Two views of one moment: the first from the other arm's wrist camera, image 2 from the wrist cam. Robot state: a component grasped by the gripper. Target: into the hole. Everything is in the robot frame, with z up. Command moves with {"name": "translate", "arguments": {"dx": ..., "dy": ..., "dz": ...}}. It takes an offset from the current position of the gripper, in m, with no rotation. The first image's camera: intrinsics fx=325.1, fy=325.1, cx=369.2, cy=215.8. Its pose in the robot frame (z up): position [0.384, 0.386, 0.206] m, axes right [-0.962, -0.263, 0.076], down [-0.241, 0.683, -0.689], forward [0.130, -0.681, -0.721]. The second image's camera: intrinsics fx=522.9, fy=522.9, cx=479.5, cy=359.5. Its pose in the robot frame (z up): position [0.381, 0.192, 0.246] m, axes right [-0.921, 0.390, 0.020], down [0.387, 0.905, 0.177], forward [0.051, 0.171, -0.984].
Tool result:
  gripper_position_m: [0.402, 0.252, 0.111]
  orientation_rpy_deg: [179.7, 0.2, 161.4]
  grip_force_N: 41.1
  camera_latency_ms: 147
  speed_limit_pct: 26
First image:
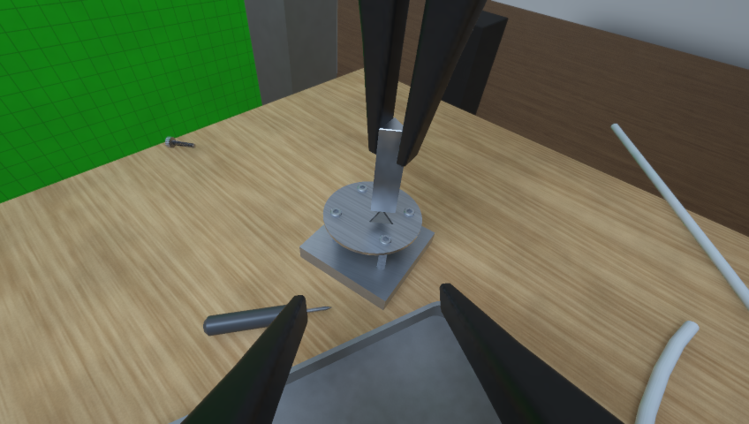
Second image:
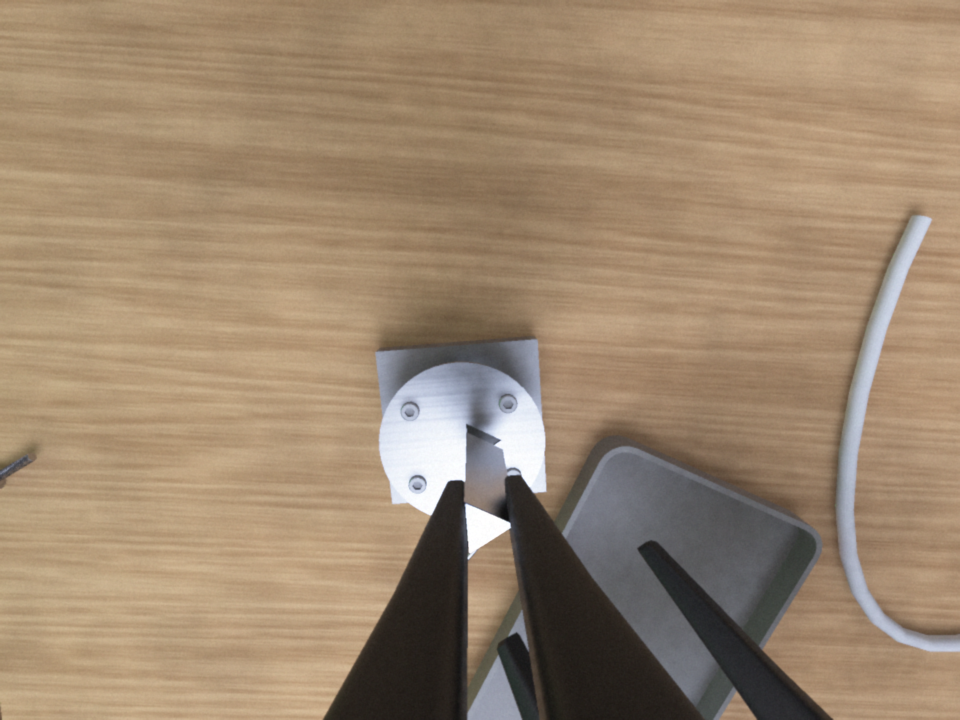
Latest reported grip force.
41.1 N
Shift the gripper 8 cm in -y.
{"name": "translate", "arguments": {"dx": 0.000, "dy": -0.080, "dz": 0.000}}
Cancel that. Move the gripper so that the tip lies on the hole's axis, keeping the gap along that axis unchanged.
{"name": "translate", "arguments": {"dx": 0.000, "dy": 0.000, "dz": 0.000}}
